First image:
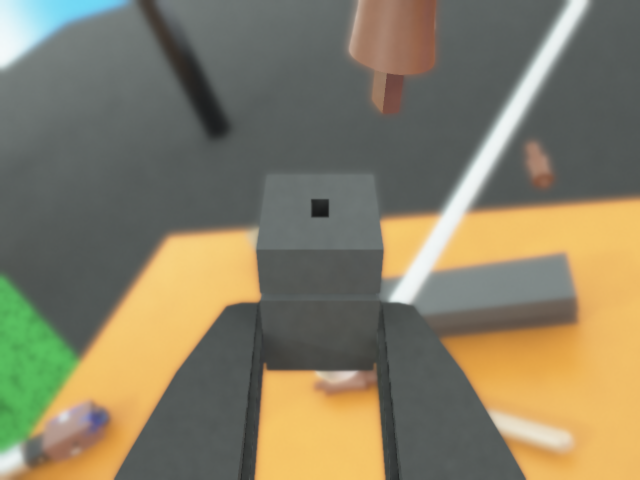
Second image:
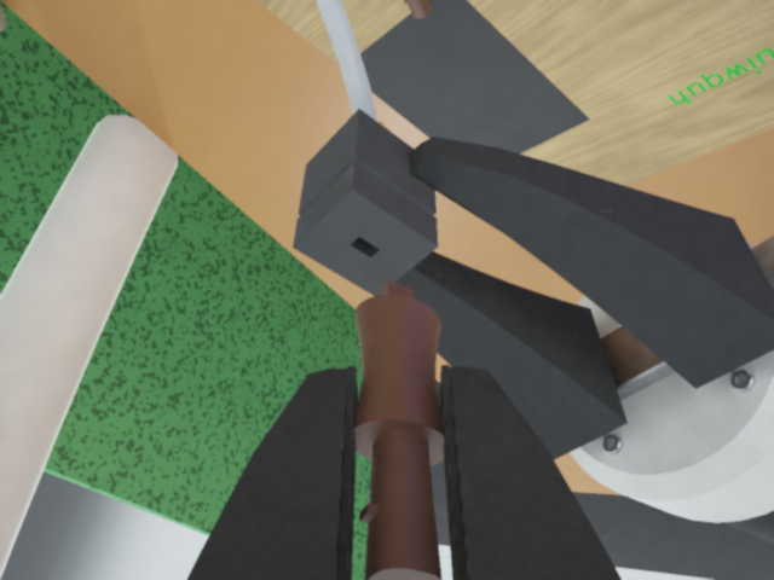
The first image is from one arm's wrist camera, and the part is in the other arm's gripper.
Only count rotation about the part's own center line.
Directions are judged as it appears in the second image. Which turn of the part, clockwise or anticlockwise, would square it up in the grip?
Anticlockwise

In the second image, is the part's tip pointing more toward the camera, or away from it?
Away

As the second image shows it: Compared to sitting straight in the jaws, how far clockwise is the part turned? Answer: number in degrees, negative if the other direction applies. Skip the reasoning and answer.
27

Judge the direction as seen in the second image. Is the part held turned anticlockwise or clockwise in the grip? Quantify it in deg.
Clockwise, 27°

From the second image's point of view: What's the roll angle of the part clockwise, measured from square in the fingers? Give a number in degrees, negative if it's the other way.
27
